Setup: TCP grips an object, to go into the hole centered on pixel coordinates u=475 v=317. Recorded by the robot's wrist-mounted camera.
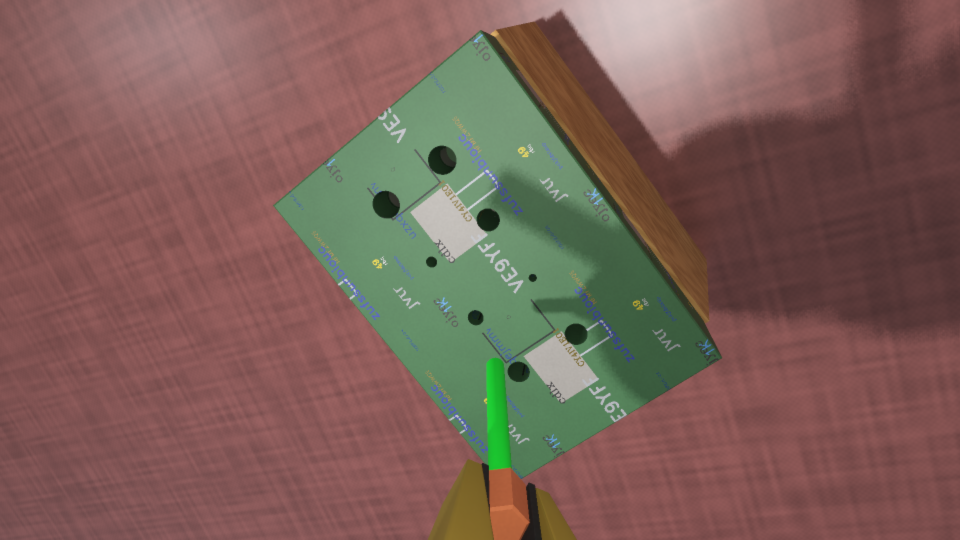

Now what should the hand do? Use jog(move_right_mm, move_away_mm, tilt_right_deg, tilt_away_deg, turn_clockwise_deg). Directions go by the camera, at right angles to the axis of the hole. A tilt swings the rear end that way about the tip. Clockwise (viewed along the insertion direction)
jog(-10.0, 5.2, -8, 0, 0)
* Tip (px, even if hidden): (495, 365)
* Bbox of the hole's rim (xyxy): [467, 310, 483, 325]
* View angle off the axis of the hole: 21°
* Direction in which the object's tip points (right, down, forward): [0.00, -0.31, 0.95]
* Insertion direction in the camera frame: [0.14, -0.27, 0.95]
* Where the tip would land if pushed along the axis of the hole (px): (509, 314)
